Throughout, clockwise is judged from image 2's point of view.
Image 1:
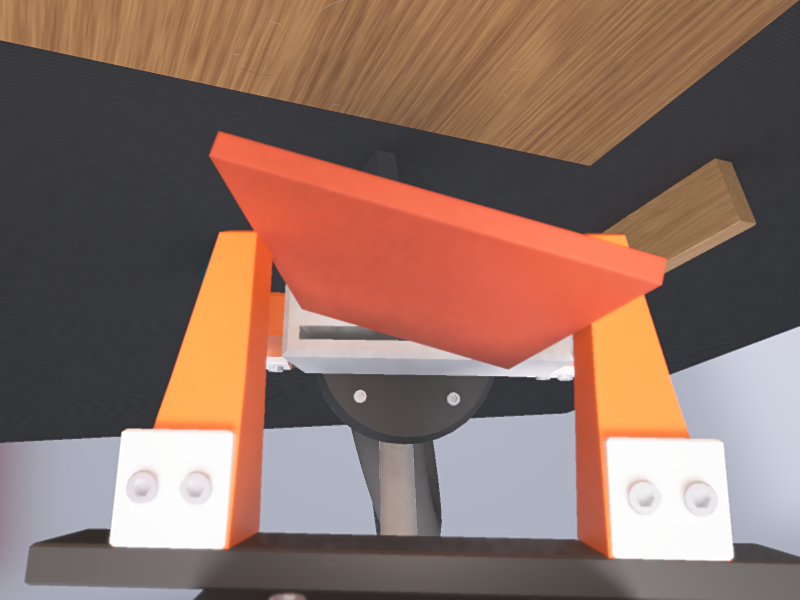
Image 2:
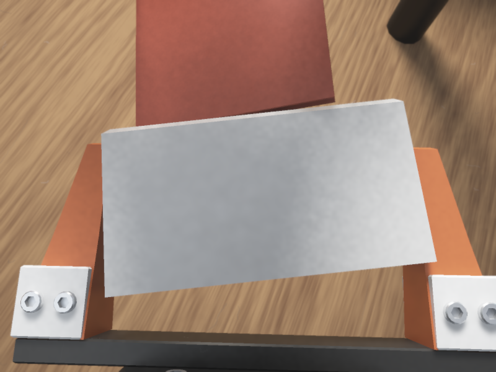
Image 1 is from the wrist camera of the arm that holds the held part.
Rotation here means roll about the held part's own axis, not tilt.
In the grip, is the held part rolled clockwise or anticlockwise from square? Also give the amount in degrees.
Anticlockwise, 15 deg

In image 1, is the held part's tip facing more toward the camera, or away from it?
Away
